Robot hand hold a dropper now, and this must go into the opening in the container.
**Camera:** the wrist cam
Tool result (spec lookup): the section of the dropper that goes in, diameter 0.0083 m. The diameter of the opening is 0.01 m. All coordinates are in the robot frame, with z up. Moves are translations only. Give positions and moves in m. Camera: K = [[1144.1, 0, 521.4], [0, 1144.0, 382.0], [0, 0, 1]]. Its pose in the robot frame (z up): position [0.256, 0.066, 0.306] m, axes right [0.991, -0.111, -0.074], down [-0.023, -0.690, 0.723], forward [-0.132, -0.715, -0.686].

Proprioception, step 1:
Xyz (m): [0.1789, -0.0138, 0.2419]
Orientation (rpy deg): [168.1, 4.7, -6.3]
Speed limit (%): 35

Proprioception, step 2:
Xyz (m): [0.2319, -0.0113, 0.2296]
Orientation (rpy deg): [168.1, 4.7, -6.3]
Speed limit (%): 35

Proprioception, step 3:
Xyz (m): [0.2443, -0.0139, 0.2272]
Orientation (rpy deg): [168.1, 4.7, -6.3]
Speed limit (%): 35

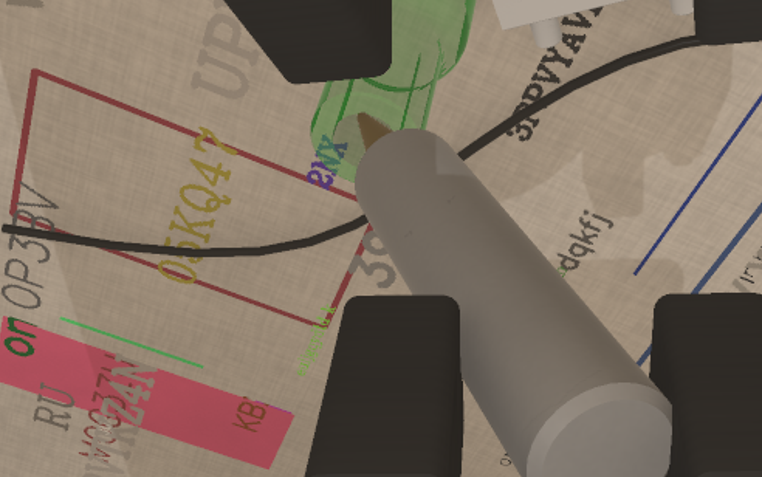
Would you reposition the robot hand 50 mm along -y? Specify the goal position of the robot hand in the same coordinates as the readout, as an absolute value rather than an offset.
[0.2443, -0.0639, 0.2272]
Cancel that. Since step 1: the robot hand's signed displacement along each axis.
[0.0654, -0.0001, -0.0147]
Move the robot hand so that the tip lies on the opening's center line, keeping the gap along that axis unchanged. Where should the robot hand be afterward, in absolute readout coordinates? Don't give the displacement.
[0.2435, -0.0187, 0.2272]
